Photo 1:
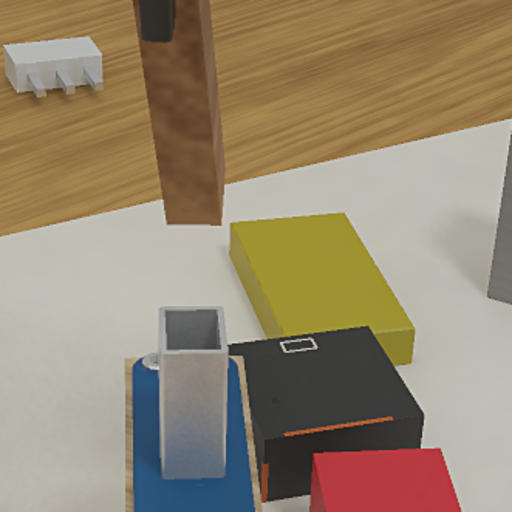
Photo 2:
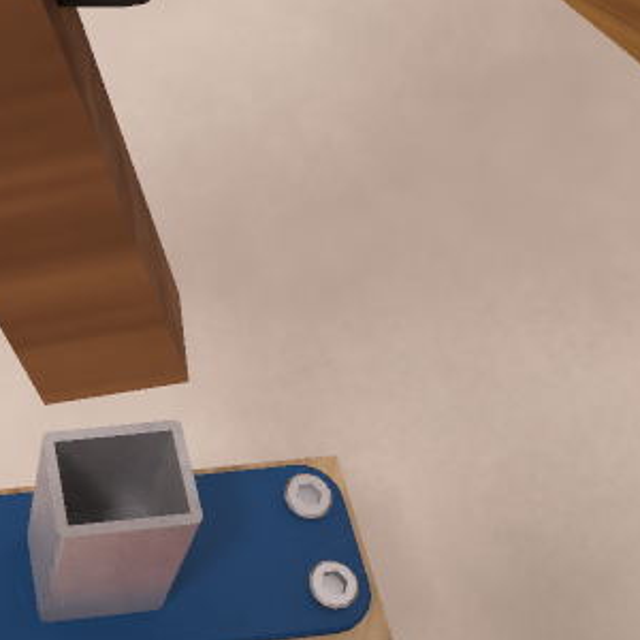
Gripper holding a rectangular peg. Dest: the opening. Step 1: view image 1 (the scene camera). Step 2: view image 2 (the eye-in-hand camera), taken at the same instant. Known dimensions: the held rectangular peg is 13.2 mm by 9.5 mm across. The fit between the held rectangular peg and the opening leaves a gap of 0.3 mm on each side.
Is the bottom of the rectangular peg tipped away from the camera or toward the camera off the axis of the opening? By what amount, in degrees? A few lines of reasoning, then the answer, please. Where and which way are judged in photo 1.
If it were straight, the rectangular peg would be seen about 62° from end-on
It's seen about 42° from end-on
Its top leans 62 - 42 = 20° toward the camera, so its bottom points away from the camera
Answer: away, 20 degrees
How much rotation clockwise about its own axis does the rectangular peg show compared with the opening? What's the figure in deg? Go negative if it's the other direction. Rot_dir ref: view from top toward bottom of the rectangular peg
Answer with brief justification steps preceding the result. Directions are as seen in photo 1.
Across its bottom, its midline runs from (175, 200) to (218, 200)
Matched to the opening, that would run from (175, 202) to (218, 198)
So it's rolled about 7° clockwise
Answer: 7
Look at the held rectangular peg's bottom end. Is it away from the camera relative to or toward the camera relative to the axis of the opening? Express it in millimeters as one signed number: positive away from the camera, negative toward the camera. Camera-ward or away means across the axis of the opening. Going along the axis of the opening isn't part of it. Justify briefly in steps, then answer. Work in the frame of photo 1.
Photo 1: bottom at (197, 200), opening at (192, 329)
Photo 2: bottom at (115, 354), opening at (121, 476)
Let g be the gap along the axis, d the offset away from photo 1's camera, and s the offset to the right in photo 1
s ≈ 0.7 mm
In photo 1 it looks 22.7 mm out along the axis: 0.84 g + 0.55 d = 22.7
In photo 2 it looks -3.7 mm across the axis (right is positive): 0.92 d + 0.39 s = -3.7
Solving: g = 29.9 mm, d = -4.3 mm
Answer: -4.3
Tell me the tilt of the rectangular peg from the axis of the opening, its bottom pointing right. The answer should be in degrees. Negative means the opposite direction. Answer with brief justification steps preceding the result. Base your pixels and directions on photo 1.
Bottom at (197, 200)
30 mm back along its center line: (181, 72)
If it were straight, that would be at (198, 37)
The difference has a component of 16.4 px left
At about 6.25 px/mm, that's 16.4 / 6.25 = 2.6 mm
Its top leans asin(2.6 / 30) = 5° that way, so its bottom points right
Answer: 5
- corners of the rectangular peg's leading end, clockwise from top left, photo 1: (177, 176), (220, 176), (217, 224), (172, 224)
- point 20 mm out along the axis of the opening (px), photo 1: (193, 237)
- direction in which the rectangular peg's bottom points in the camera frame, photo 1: [0.01, 0.57, 0.82]
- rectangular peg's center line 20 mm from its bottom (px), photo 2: (56, 225)
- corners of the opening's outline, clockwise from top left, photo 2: (53, 441), (171, 430), (190, 513), (67, 525)
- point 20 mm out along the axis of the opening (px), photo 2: (145, 395)
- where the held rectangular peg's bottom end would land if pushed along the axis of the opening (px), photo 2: (83, 484)
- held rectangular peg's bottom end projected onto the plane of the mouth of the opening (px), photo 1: (196, 342)
